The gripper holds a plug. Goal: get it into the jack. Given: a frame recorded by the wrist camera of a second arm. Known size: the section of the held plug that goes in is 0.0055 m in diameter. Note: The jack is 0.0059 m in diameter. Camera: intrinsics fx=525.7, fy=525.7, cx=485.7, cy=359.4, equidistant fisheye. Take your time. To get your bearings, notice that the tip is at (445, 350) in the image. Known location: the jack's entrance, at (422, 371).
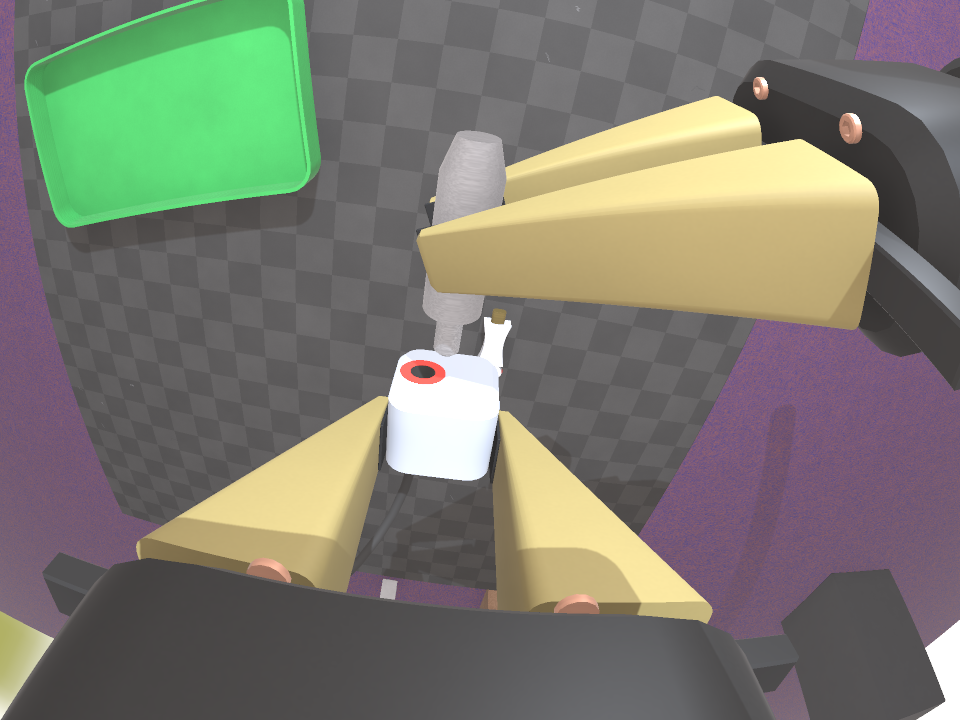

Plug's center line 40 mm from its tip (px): (473, 171)
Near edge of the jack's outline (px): (422, 378)
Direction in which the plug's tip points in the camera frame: [-0.16, 0.78, 0.61]
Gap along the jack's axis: 8.8 mm
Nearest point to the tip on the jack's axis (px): (426, 338)
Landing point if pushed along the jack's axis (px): (441, 385)

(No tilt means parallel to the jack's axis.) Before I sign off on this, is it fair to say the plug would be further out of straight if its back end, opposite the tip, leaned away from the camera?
No

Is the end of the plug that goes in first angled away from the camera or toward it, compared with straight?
away

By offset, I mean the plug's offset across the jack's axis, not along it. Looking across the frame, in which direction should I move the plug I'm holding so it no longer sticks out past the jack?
To the left.

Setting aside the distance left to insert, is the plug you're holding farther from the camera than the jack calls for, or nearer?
Nearer

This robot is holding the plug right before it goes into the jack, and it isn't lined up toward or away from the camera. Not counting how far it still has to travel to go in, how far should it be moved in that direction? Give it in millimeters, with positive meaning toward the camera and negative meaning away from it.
-4.9 mm
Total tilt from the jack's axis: 8°
